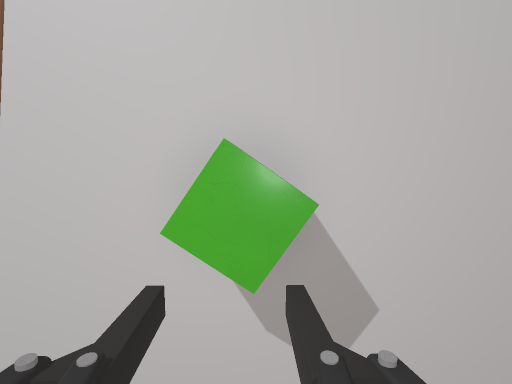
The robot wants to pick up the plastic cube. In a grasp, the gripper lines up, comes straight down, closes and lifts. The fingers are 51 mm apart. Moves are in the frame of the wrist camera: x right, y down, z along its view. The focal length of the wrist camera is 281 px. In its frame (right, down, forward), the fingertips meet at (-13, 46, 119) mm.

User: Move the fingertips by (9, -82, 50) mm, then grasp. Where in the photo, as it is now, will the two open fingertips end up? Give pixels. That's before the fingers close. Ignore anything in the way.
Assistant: (206, 132) and (291, 133)

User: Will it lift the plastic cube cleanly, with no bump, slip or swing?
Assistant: No.
